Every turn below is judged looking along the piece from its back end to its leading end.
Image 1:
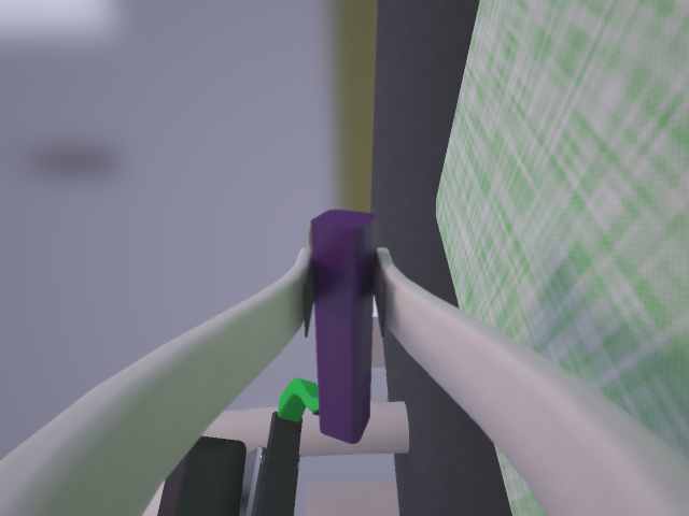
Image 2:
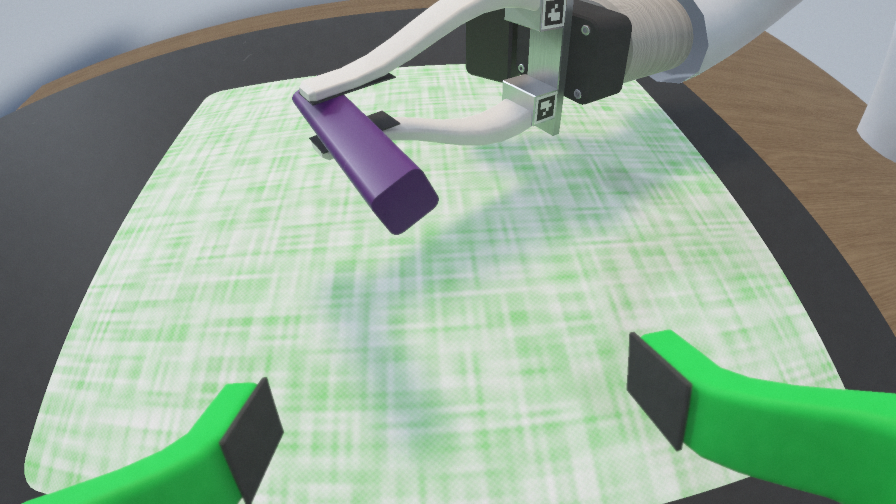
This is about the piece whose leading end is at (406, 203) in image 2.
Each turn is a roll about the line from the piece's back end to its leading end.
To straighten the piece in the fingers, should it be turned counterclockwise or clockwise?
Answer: counterclockwise
